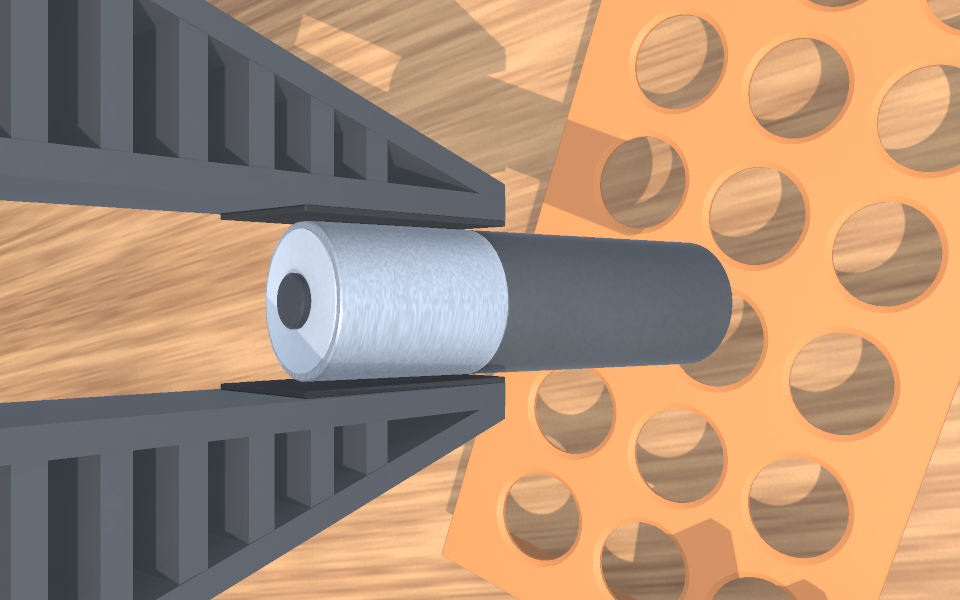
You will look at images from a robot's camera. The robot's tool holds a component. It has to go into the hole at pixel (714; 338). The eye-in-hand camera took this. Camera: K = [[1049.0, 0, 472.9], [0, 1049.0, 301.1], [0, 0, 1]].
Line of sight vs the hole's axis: 20°
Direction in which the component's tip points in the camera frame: [0.80, 0.00, 0.60]
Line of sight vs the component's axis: 41°
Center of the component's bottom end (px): [685, 303]
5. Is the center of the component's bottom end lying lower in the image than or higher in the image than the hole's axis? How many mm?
6 mm higher
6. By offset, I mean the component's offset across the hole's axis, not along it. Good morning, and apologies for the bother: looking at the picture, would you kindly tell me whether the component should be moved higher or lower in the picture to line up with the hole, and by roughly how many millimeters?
Lower, by 6 mm
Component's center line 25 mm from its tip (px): [562, 302]
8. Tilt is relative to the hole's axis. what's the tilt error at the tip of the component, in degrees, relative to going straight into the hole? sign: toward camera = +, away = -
+20°
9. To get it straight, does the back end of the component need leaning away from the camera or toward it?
Toward the camera
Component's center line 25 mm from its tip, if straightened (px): [614, 303]
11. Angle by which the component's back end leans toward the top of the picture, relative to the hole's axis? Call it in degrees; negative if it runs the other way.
+1
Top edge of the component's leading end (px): [683, 242]
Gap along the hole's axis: 64 mm
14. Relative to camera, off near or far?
Near
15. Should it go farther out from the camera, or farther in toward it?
Farther out from the camera, 19 mm.
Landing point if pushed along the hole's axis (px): [804, 302]
